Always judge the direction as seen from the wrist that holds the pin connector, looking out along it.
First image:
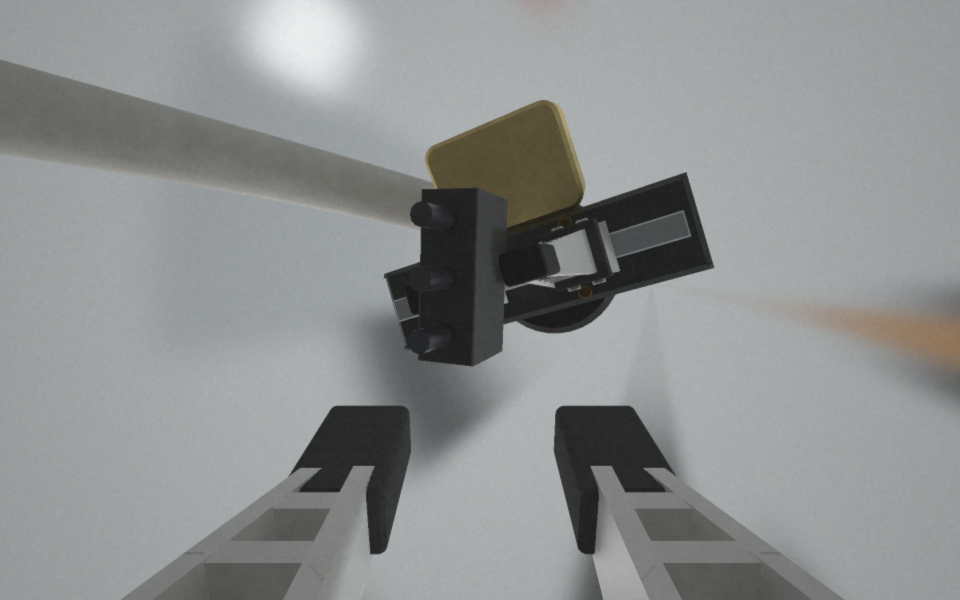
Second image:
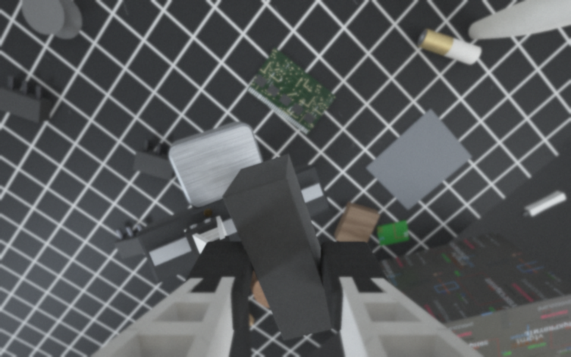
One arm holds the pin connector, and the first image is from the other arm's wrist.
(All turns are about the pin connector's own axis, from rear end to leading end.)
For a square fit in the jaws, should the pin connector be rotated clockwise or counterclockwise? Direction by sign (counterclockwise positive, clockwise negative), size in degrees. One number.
-18.6
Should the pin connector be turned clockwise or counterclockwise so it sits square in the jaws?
Clockwise
